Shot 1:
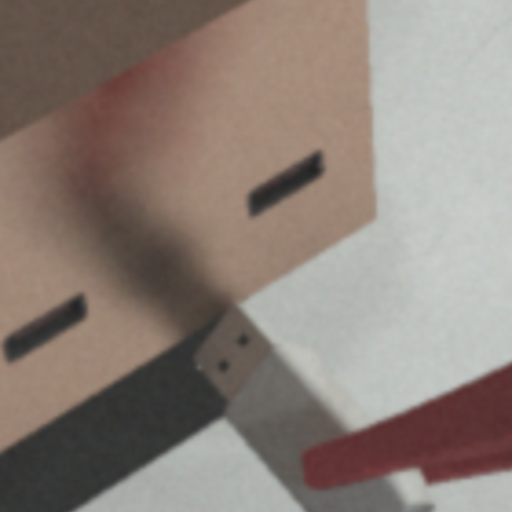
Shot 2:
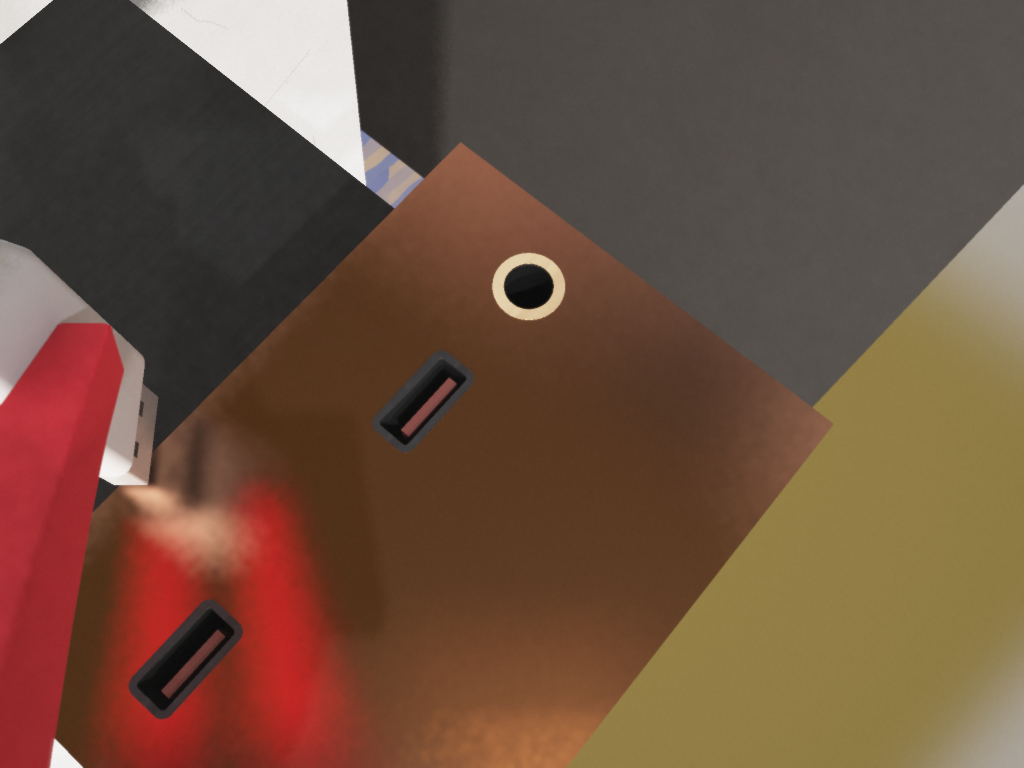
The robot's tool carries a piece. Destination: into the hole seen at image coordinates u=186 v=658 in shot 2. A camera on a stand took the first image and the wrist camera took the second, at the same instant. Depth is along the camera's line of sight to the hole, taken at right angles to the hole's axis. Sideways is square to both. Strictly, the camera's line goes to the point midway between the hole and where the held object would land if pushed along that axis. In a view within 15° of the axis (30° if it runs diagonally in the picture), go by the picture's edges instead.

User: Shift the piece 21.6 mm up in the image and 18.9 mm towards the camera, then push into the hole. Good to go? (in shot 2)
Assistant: Not yet. That move goes the wrong way. Twist the piece 40° clockwise, as seen from its tail end. Move the piece 21.6 mm down in the image and 18.9 mm towards the camera. Then slide it straight in.

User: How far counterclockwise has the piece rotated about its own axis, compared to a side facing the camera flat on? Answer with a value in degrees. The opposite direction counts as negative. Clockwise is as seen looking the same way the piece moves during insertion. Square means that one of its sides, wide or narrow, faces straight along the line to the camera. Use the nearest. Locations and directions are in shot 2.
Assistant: 34
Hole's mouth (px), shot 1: [286, 183]
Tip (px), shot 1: [220, 331]
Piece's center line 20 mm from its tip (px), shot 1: [295, 415]
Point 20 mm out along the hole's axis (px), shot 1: [365, 267]
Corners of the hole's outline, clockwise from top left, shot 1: [251, 193], [318, 154], [319, 174], [253, 213]
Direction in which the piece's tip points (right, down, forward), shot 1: [-0.59, -0.61, 0.53]
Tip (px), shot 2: [136, 440]
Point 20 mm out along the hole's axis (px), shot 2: [123, 649]
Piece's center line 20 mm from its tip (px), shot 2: [69, 392]
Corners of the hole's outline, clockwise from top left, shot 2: [208, 605], [236, 632], [163, 712], [135, 685]
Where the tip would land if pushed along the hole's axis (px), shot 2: [139, 442]
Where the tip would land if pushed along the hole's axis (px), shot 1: [217, 326]
